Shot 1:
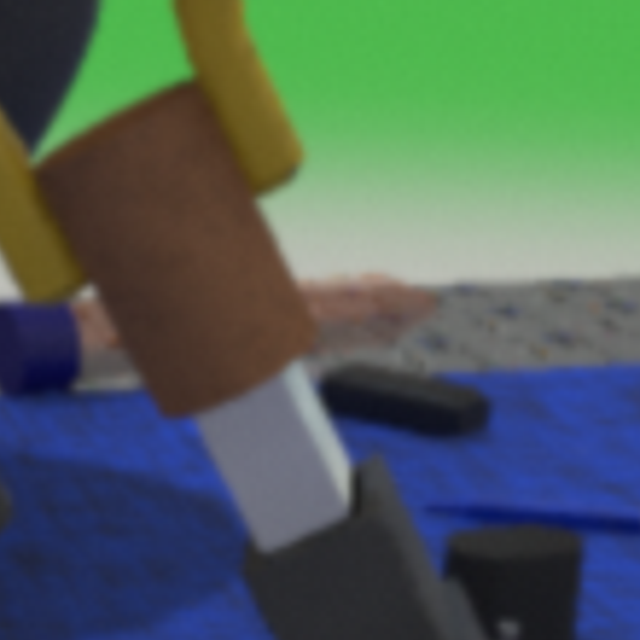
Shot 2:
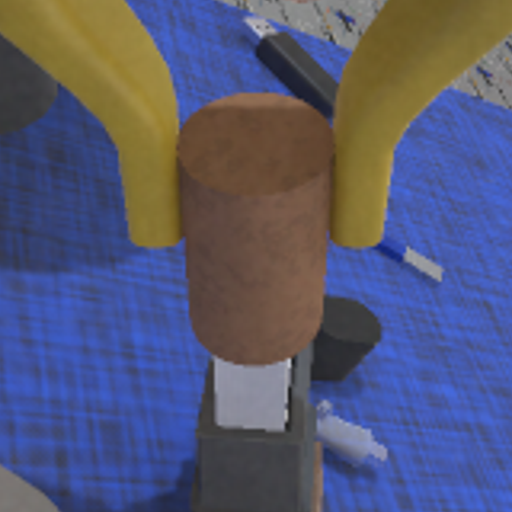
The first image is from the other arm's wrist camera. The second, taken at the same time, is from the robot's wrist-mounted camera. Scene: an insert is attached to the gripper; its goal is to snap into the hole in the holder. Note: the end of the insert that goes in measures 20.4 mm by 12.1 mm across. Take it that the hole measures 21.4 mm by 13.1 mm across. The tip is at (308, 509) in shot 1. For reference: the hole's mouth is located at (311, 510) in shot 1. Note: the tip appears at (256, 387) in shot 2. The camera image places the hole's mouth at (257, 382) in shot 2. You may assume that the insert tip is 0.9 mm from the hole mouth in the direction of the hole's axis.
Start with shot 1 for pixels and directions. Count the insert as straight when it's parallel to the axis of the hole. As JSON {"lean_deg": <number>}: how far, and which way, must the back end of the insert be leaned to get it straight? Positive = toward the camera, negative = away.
{"lean_deg": -2}
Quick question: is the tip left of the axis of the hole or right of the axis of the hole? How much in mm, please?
Left, 0.3 mm
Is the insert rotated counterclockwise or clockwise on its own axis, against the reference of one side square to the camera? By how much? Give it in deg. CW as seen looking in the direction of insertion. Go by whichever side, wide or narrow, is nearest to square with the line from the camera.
Clockwise, 9°
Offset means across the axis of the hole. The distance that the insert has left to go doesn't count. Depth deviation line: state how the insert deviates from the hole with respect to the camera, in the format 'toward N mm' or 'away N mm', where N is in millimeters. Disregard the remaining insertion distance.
toward 2.2 mm
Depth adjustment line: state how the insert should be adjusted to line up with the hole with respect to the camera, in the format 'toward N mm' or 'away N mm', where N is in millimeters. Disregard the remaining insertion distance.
away 2.2 mm
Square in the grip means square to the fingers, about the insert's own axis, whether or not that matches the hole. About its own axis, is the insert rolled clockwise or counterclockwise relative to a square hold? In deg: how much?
Clockwise, 5°
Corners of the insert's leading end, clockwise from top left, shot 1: (270, 503), (348, 467), (349, 515), (266, 553)
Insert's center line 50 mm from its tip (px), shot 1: (127, 150)
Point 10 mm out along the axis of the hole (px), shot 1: (278, 442)
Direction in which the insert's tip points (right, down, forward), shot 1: [0.45, 0.80, 0.39]
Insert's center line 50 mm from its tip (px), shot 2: (255, 160)
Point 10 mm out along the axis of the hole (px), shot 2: (257, 344)
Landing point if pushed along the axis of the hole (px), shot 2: (256, 391)
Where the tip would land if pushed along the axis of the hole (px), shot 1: (311, 515)
